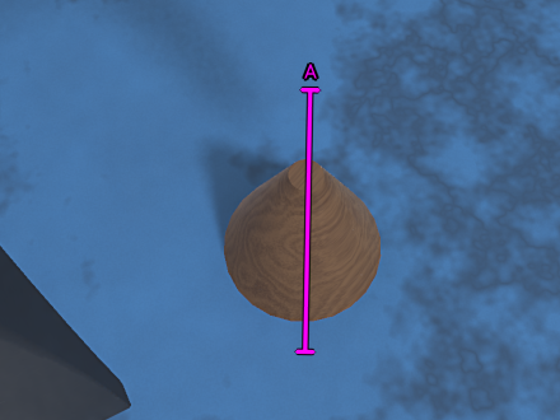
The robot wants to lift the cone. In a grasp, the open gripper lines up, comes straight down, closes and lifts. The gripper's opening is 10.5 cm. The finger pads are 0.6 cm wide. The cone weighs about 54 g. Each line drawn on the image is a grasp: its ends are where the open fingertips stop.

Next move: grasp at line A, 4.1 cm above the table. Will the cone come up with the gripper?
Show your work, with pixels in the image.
Open fingertips: [305, 351] and [310, 90]
Way in: clear.
The fingers overlap it by 2.5 cm from their tips.
Width at the pads: 3.1 cm
Once gripped, the pads press on it about 20° from head-on.
Weight: about 54 g
Center of mass: [303, 226], 0.1 cm horizontally from the middle of where it's gripped
The pads can hold that.
Answer: Yes.
